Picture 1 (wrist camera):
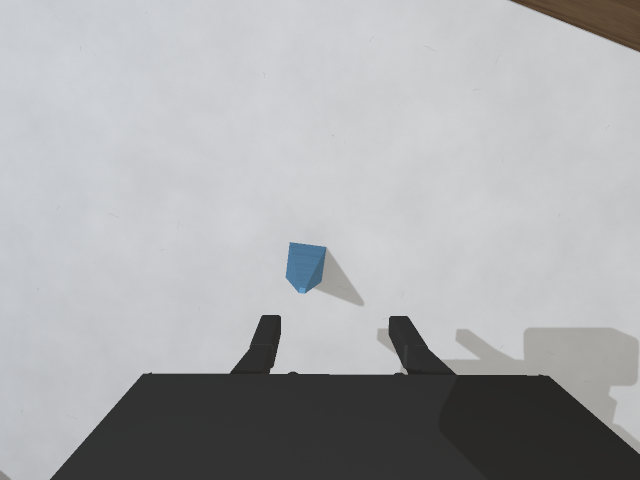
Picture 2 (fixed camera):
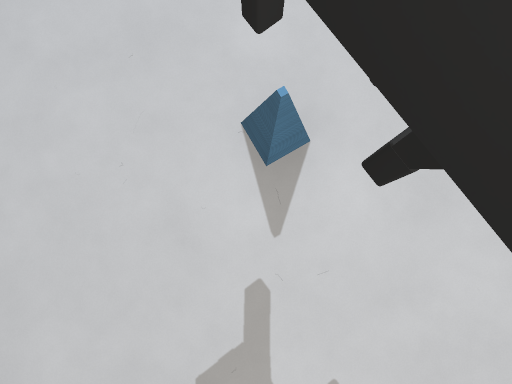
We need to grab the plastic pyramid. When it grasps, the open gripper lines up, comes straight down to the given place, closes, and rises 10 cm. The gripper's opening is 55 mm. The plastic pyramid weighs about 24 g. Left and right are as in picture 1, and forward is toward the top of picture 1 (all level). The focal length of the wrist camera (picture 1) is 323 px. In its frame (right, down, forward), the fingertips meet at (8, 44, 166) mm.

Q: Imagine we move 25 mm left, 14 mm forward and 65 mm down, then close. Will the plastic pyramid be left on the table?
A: Yes

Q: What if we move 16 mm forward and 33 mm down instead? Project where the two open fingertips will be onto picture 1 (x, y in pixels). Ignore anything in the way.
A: (286, 276) and (377, 277)

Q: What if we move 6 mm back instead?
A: (281, 335) and (388, 336)

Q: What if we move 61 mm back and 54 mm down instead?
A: (291, 370) and (368, 370)

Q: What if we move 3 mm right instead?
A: (287, 324) and (394, 325)

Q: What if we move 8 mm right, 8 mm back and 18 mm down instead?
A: (298, 324) and (394, 324)

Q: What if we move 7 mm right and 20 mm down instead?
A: (296, 309) and (392, 310)

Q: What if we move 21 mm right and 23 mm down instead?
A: (321, 306) and (416, 307)

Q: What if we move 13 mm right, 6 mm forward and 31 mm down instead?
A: (307, 292) and (399, 293)
